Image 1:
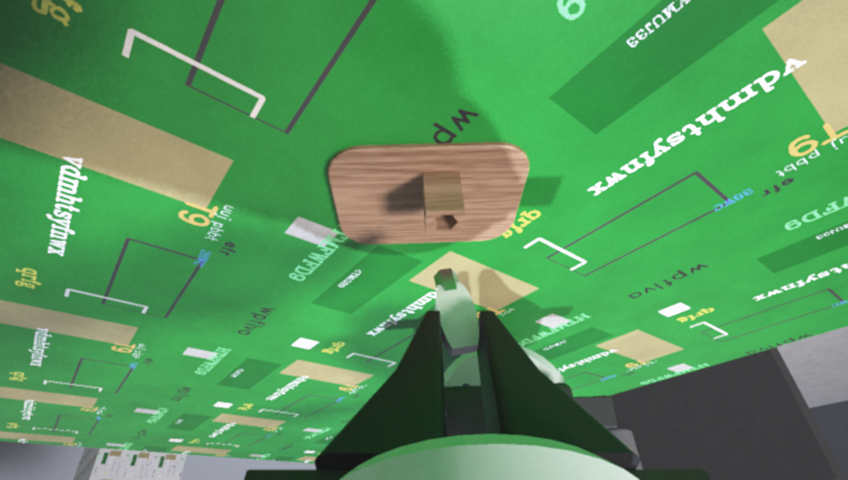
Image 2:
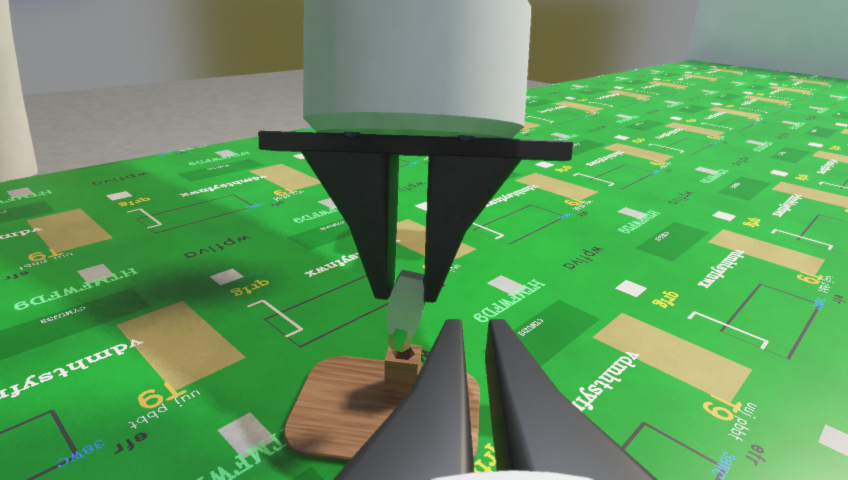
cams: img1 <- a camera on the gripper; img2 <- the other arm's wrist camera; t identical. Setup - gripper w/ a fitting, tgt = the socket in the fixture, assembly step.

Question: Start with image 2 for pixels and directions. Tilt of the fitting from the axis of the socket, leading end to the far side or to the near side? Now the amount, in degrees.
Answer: Near side, 3°
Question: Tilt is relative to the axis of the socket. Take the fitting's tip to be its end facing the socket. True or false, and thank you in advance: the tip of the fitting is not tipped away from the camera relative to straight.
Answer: True
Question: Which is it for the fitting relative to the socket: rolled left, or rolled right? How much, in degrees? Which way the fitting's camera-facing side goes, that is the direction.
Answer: 0°
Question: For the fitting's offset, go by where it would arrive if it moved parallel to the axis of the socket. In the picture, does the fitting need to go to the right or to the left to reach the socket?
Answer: It needs to go to the right.
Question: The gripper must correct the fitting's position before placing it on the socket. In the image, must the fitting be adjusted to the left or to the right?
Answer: To the right
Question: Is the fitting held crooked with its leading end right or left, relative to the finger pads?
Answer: Left
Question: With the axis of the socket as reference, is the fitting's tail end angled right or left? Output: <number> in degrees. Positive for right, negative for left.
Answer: 8
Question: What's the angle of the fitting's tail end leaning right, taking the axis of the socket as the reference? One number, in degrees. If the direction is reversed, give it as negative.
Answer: 8
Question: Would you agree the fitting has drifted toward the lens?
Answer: Yes
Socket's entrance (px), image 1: (444, 222)
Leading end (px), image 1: (444, 274)
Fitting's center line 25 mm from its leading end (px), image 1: (462, 341)
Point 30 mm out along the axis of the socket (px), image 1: (452, 304)
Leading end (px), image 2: (398, 345)
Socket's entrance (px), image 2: (403, 352)
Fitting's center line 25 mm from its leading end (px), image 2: (410, 282)
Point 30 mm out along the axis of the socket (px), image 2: (405, 284)
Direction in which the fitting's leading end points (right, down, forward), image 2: [-0.18, 0.91, 0.38]
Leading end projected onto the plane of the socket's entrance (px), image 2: (397, 374)
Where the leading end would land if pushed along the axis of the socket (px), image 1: (442, 244)
